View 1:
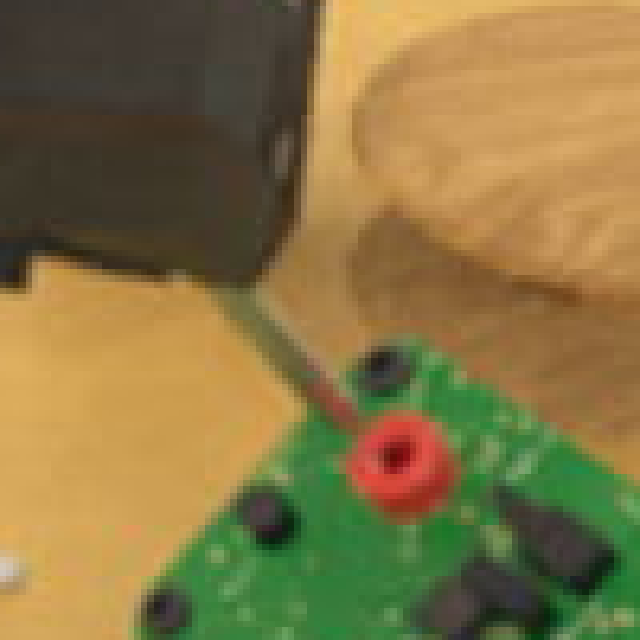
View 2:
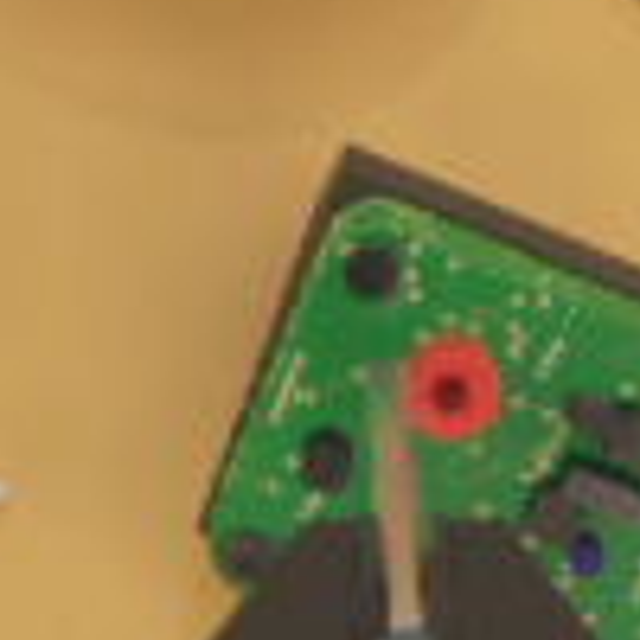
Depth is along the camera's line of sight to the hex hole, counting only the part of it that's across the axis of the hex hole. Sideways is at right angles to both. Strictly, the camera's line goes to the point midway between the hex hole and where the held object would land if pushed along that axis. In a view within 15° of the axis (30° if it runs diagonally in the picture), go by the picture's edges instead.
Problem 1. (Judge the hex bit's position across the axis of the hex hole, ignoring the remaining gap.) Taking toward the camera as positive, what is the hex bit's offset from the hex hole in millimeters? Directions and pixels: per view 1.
-7.6 mm

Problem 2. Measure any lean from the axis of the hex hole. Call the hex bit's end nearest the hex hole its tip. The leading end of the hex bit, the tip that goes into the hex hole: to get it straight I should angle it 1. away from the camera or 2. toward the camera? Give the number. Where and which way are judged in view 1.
2

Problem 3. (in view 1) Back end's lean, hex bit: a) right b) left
b

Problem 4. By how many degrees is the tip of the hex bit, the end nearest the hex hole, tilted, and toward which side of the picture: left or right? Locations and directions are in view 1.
3° to the right

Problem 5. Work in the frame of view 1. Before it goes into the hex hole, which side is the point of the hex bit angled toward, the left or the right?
It's angled toward the right.

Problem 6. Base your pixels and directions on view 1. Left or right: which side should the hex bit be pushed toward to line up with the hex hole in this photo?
right
